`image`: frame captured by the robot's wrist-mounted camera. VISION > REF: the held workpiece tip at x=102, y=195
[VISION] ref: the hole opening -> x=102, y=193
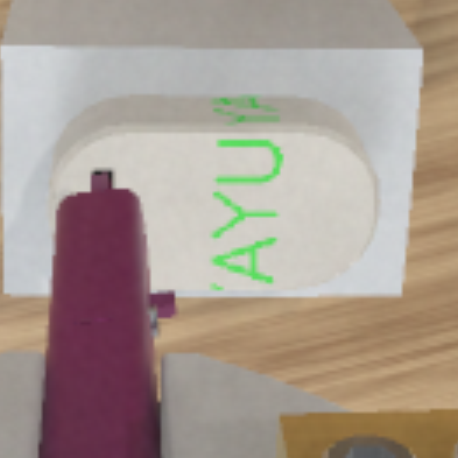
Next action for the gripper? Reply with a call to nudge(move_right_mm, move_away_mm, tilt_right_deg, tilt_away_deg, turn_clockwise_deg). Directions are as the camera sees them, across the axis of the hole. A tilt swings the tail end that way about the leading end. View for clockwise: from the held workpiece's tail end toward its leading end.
nudge(0.0, 4.6, 0, 0, 9)
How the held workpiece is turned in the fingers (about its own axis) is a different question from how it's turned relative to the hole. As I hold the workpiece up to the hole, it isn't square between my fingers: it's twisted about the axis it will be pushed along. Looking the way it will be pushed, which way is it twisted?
Counterclockwise
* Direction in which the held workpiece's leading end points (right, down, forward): [-0.02, -0.23, 0.97]
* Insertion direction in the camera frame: [-0.01, -0.22, 0.98]
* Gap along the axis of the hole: 11.3 mm
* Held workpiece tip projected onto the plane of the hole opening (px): x=103, y=160
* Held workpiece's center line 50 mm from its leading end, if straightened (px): x=100, y=416
